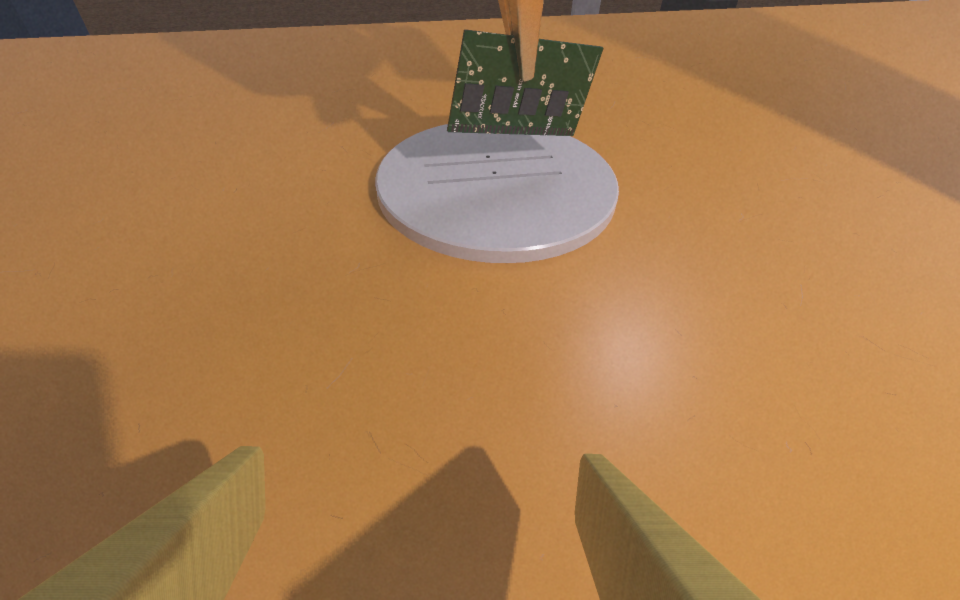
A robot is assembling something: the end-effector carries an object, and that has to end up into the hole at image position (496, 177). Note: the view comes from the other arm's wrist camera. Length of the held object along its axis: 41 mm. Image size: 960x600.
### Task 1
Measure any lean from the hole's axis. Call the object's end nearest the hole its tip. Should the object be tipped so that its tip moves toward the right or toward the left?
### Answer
Its tip should move toward the right.
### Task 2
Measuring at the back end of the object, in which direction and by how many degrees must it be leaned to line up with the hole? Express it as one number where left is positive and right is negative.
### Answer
+10°
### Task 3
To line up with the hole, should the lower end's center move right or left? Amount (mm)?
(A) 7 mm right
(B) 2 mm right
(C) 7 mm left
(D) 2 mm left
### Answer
C
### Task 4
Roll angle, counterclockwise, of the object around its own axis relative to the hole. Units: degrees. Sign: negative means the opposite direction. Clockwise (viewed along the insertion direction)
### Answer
+11
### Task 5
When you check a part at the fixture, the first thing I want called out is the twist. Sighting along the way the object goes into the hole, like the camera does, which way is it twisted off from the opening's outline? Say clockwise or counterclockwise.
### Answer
counterclockwise
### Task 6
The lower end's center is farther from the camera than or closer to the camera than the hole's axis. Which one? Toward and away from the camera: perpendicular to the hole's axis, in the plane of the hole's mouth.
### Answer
Farther
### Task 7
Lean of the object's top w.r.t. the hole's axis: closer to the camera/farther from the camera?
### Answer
Farther
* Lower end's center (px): (513,133)
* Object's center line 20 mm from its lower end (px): (525,90)
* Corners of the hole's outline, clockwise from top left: (428,181), (560,171), (561,174), (428,184)
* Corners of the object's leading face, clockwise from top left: (449,130), (569,134), (571,136), (450,132)
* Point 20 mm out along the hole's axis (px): (498,139)
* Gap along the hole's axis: 22 mm
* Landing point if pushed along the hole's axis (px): (510,175)
